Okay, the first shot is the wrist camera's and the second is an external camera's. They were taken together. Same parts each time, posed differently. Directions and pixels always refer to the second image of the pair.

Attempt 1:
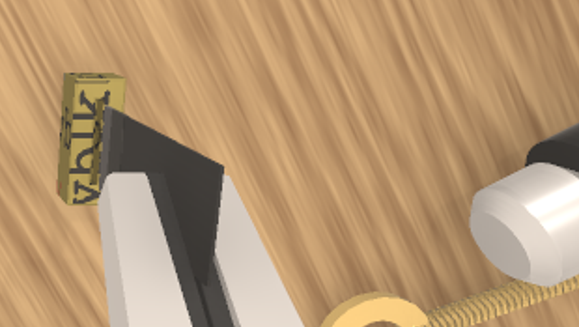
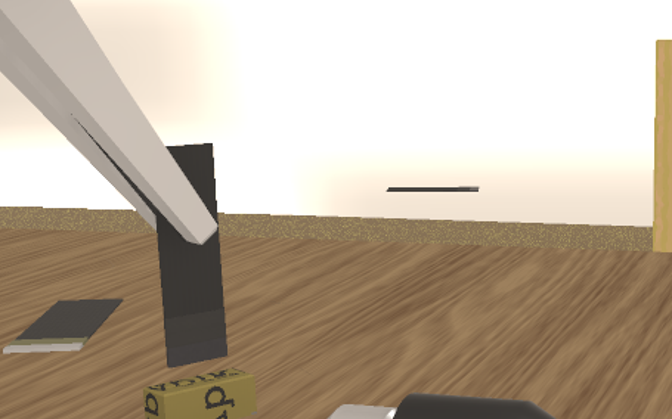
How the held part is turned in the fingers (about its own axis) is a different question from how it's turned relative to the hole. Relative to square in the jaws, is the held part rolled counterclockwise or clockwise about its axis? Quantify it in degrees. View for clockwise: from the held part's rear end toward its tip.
0 deg
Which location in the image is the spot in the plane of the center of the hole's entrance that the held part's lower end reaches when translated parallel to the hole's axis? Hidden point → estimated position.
(199, 380)

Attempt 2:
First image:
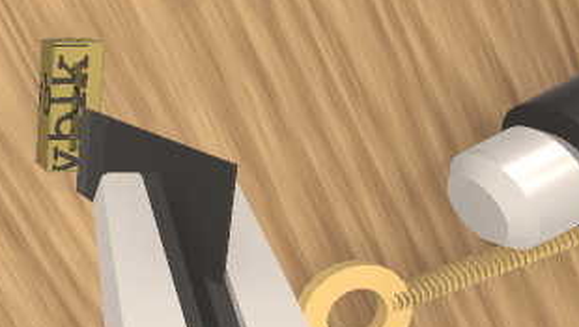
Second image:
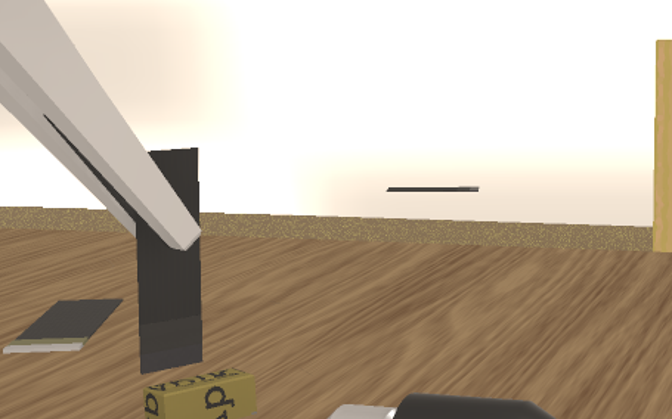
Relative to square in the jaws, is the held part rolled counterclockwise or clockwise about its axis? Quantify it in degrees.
0 deg
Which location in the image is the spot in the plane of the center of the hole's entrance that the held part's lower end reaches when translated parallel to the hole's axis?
(173, 386)

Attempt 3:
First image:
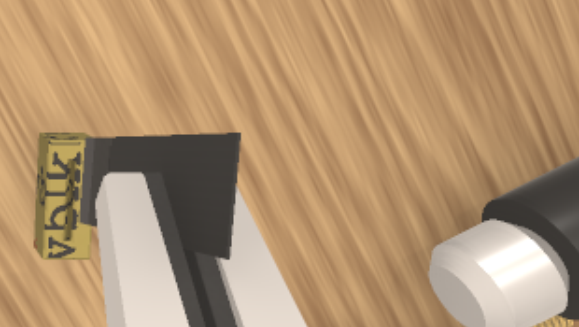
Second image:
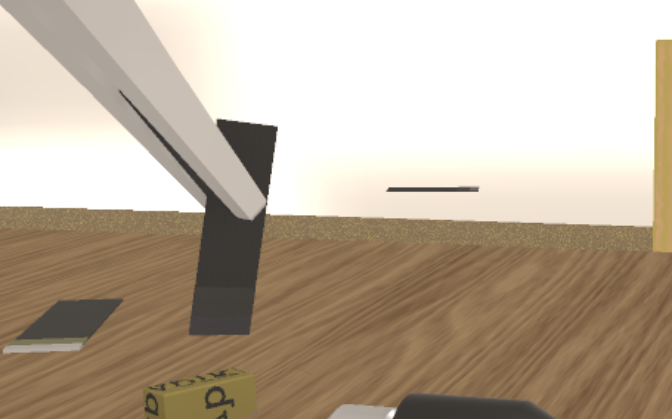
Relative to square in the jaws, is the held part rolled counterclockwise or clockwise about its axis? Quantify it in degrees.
Clockwise, 3 deg
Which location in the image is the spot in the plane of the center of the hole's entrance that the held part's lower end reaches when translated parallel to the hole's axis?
(222, 375)

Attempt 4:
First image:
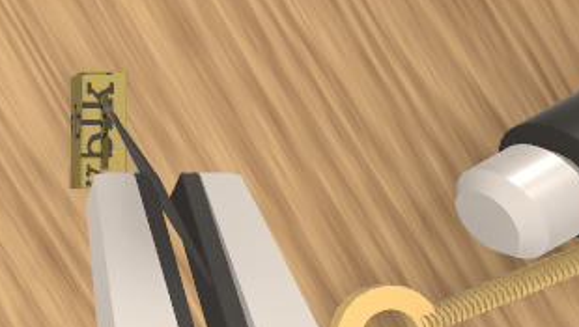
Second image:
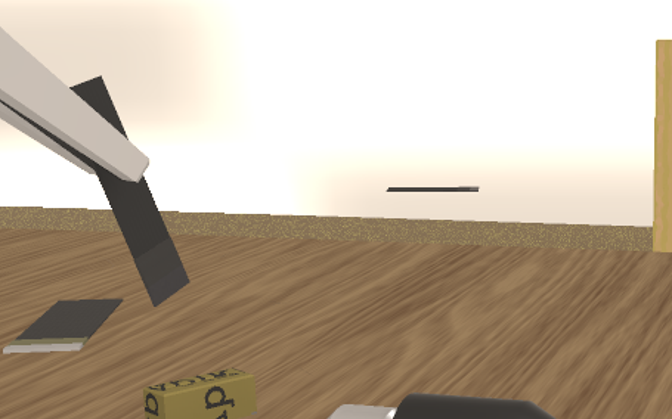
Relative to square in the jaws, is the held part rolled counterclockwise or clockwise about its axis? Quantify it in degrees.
Counterclockwise, 30 deg
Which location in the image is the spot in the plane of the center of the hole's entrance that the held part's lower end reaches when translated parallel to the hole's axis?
(179, 382)
